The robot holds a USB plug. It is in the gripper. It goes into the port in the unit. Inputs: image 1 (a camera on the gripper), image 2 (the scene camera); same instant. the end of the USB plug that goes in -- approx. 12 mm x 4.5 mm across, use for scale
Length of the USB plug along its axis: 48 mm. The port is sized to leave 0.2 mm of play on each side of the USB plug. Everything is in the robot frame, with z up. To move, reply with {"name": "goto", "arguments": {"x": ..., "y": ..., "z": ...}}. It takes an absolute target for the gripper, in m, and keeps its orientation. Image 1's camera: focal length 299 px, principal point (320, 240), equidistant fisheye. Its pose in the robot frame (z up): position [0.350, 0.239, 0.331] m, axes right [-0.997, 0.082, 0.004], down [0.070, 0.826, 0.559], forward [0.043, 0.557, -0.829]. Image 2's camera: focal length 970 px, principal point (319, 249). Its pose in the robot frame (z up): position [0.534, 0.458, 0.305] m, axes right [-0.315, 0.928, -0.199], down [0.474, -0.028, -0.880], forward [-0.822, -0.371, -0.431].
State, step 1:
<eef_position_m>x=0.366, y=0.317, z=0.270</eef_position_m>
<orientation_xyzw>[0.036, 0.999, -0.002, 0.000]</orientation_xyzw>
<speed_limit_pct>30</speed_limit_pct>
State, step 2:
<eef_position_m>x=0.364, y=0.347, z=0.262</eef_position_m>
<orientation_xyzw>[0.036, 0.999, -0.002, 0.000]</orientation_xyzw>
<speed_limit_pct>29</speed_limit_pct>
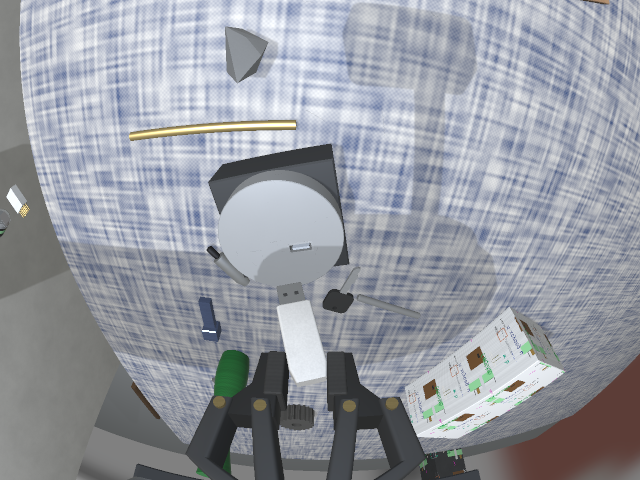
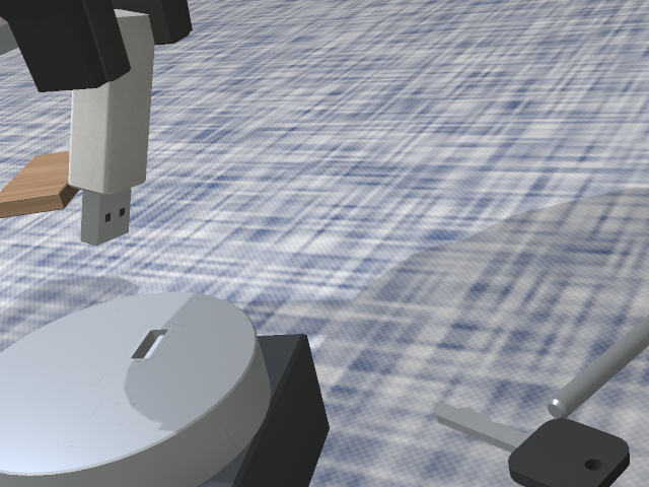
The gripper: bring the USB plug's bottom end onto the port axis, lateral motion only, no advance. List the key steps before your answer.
Now at x=0.364, y=0.347, z=0.262
Move by x=-0.004, y=-0.001, z=0.000
x: 0.364 - 0.004 = 0.360
y: 0.347 - 0.001 = 0.346
z: 0.262 + 0.000 = 0.262
Answer: {"name": "goto", "arguments": {"x": 0.360, "y": 0.346, "z": 0.262}}
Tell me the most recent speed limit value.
29%
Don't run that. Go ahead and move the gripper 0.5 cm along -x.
{"name": "goto", "arguments": {"x": 0.359, "y": 0.347, "z": 0.262}}
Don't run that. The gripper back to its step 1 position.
{"name": "goto", "arguments": {"x": 0.366, "y": 0.317, "z": 0.270}}
